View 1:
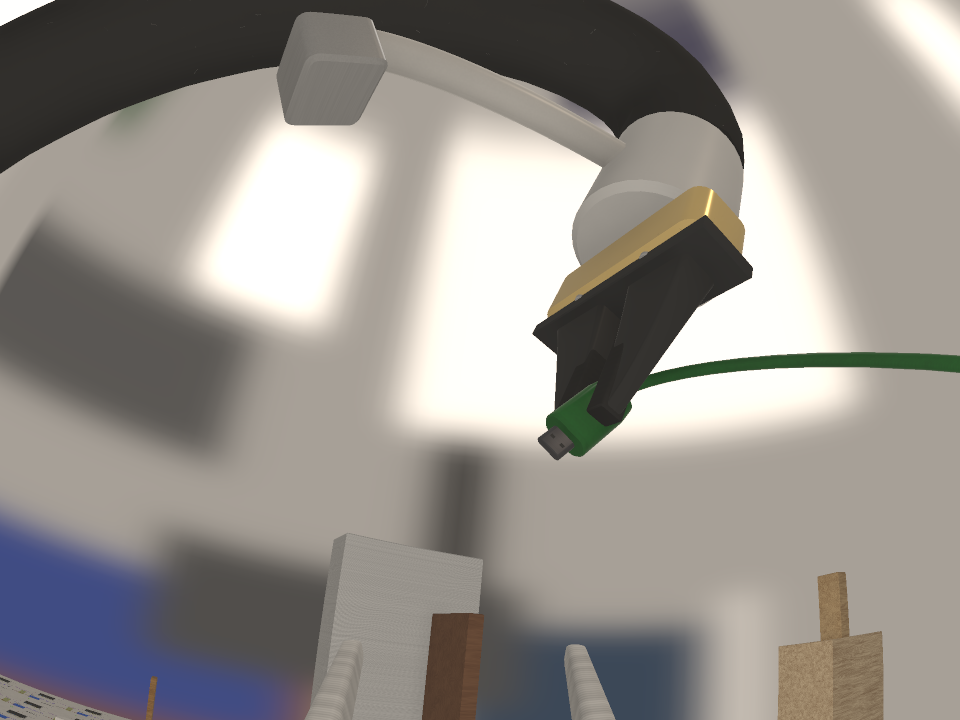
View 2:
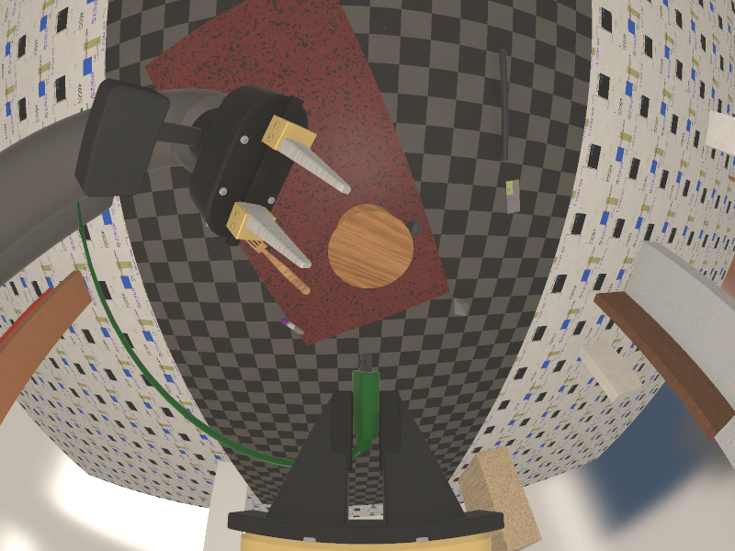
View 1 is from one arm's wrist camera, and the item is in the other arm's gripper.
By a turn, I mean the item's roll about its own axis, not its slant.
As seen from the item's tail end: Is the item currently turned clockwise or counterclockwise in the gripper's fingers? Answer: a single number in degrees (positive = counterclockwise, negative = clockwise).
-22
